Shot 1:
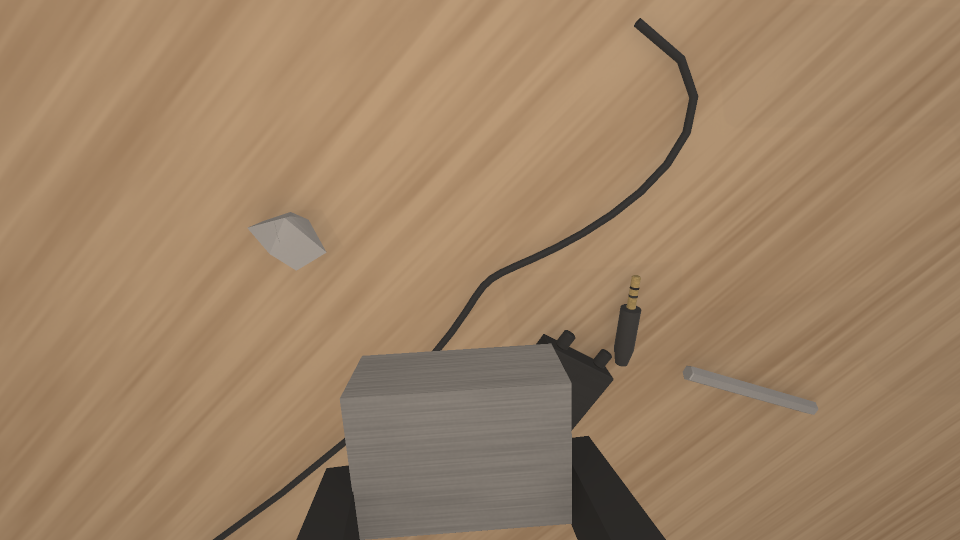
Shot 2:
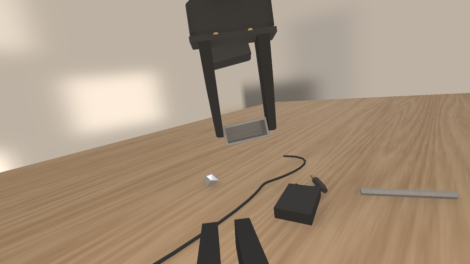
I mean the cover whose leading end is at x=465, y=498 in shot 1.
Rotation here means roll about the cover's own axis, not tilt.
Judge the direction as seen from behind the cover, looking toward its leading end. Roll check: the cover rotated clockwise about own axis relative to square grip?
yes

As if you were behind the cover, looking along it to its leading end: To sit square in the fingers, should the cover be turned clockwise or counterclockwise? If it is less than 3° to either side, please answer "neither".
counterclockwise

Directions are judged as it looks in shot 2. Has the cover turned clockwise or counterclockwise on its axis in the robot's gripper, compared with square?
counterclockwise
